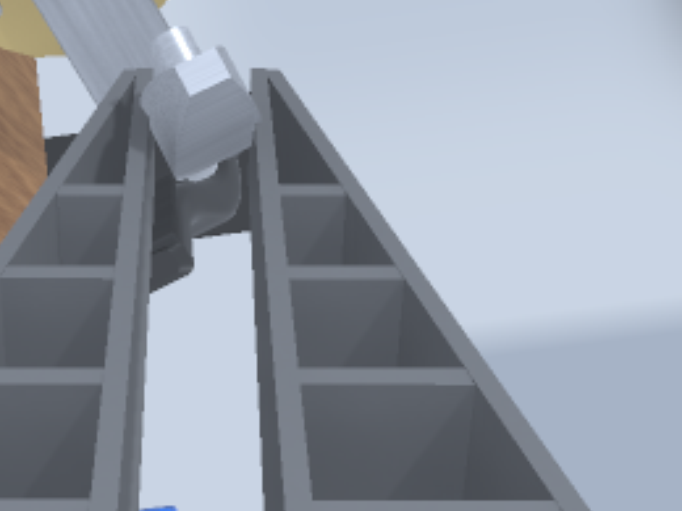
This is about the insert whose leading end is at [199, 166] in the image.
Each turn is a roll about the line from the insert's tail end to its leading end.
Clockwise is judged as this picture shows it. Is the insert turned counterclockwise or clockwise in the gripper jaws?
Counterclockwise
